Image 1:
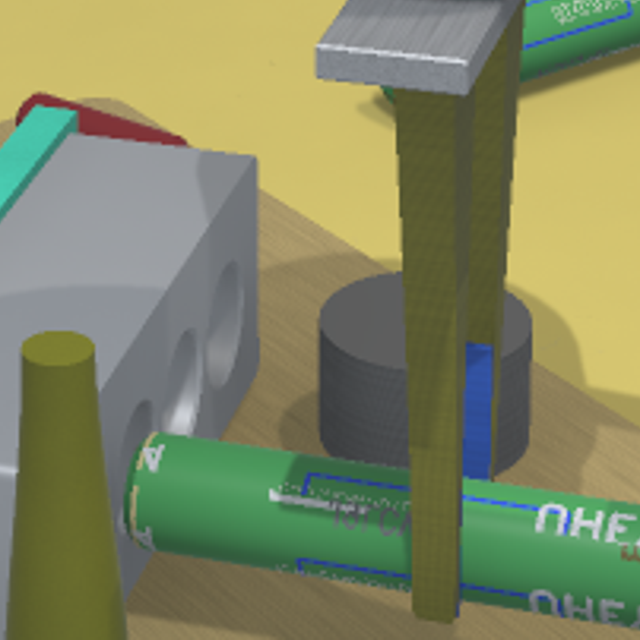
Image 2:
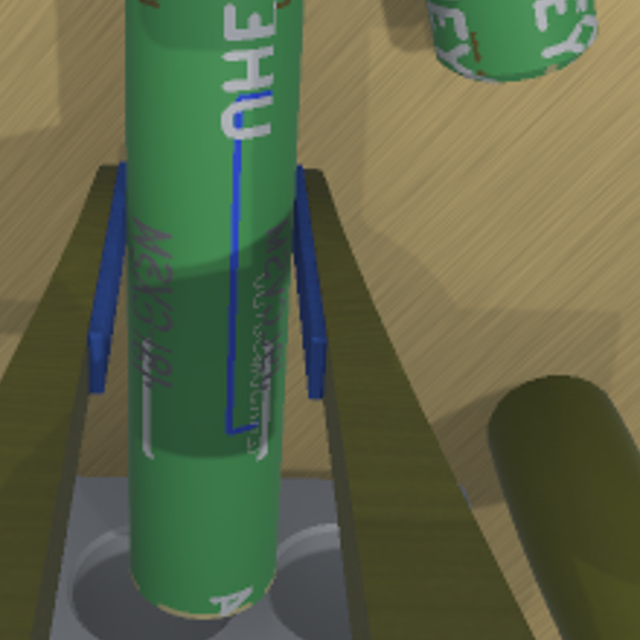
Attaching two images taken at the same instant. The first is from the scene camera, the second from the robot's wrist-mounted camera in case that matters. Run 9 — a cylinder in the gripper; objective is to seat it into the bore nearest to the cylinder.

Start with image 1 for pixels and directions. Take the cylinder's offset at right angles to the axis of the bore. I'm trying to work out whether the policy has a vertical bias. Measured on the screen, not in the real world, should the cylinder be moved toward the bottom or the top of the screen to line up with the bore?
Top

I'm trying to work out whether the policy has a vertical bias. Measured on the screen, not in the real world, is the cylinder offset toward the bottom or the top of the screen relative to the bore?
Bottom

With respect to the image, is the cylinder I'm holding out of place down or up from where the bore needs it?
down

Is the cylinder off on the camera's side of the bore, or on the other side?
the camera's side

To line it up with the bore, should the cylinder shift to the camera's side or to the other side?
the other side
